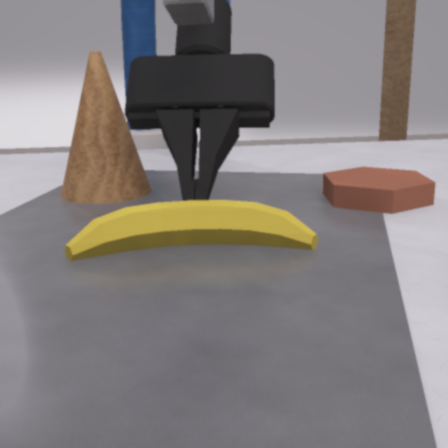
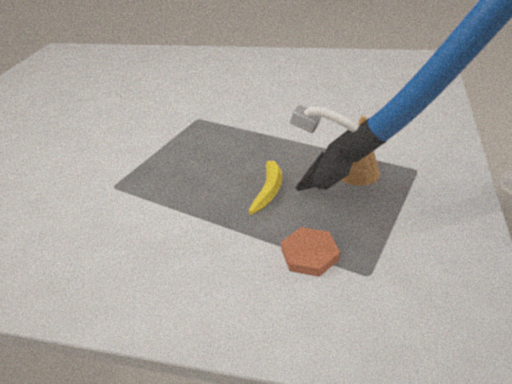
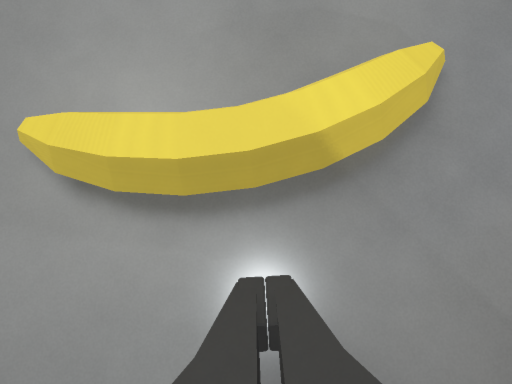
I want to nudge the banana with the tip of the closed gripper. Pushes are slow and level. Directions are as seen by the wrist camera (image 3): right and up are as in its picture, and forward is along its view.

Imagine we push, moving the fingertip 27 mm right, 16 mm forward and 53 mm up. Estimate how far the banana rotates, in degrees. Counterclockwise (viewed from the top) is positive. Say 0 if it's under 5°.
15

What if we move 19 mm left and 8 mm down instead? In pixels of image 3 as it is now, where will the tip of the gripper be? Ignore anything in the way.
(199, 317)

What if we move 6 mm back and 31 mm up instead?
(265, 182)
